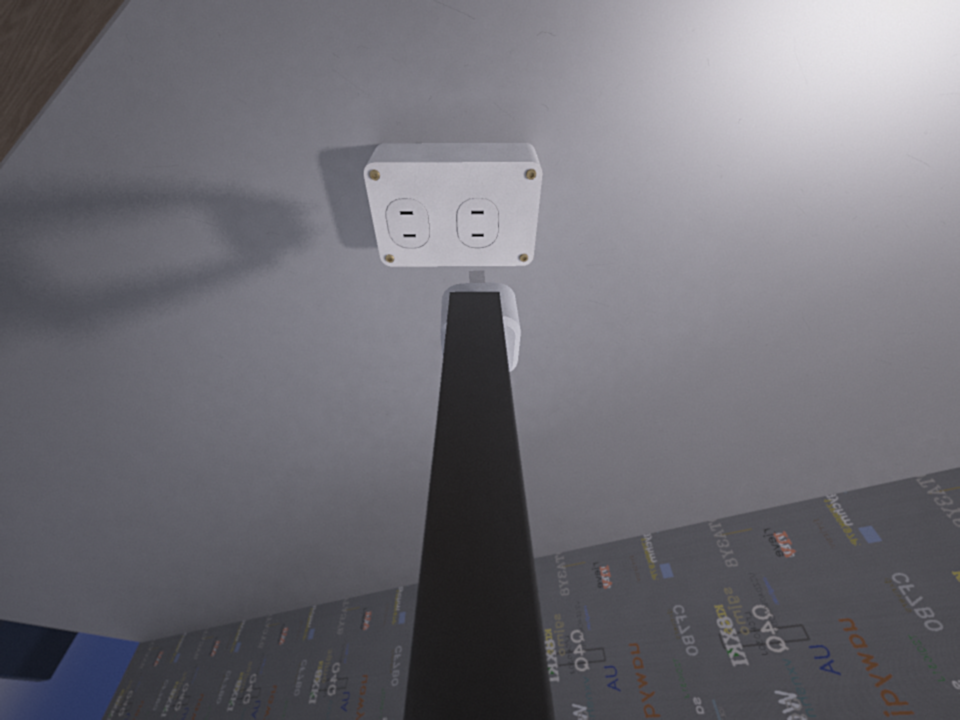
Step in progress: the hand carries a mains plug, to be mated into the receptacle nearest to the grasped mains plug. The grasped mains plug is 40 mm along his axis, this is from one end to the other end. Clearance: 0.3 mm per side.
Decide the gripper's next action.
Swing the mains plug's back end 2.5° toward the viewer, pivoting on its tip. Shift the mains plug 0.8 mm to the right and 1.9 mm away from the viewer. Then slide it straight in.
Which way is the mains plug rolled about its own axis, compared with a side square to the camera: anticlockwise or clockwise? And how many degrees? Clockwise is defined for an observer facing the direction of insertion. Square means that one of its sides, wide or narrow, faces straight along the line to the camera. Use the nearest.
clockwise, 2.5°
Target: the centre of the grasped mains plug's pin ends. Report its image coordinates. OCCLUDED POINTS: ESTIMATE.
[476, 284]
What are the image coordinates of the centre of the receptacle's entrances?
[477, 224]
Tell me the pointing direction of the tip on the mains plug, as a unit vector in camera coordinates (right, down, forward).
[-0.04, -0.73, 0.68]
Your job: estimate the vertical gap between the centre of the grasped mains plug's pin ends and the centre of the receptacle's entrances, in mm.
59.7 mm
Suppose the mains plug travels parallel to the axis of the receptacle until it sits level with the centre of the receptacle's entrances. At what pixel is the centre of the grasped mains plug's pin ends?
[475, 220]
